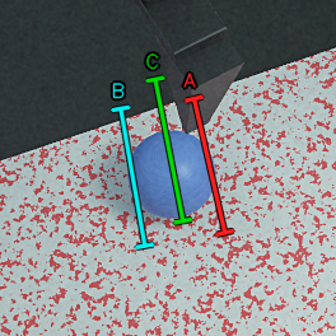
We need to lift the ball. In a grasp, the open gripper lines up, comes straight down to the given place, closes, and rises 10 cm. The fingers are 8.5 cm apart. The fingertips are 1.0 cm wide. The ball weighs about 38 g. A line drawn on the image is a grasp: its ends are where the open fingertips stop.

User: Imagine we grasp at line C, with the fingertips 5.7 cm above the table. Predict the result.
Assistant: The fingers miss it, and close on air.
